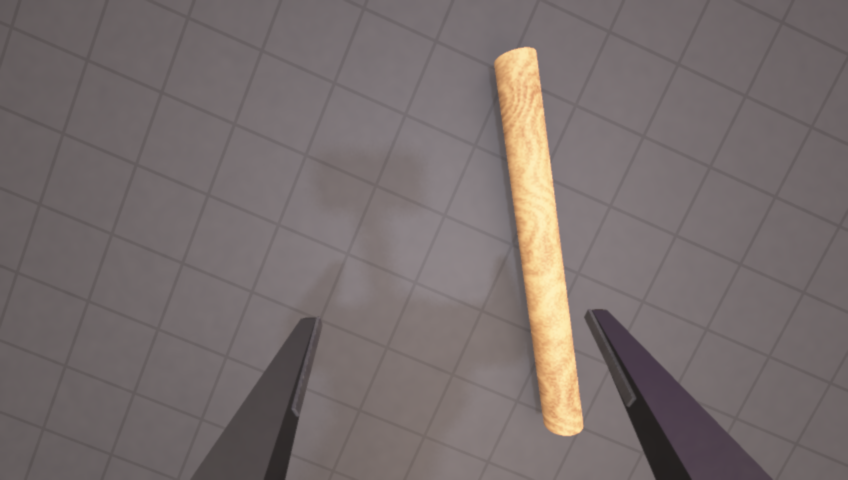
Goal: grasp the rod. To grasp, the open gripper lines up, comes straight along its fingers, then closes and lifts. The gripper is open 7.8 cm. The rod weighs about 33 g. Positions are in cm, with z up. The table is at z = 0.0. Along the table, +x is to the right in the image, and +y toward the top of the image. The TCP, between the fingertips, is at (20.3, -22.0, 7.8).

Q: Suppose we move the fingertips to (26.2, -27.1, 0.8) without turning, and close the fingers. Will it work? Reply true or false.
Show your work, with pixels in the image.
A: Open fingertips: (478, 372) and (628, 368)
Their height above the table: 0.8 cm
Way in: clear.
The fingers overlap it by 1.4 cm from their tips.
Width at the pads: 1.9 cm
Once gripped, the pads press on it about 10° from head-on.
Weight: about 33 g
Center of mass: (540, 249)
The pads can hold that.
Answer: true
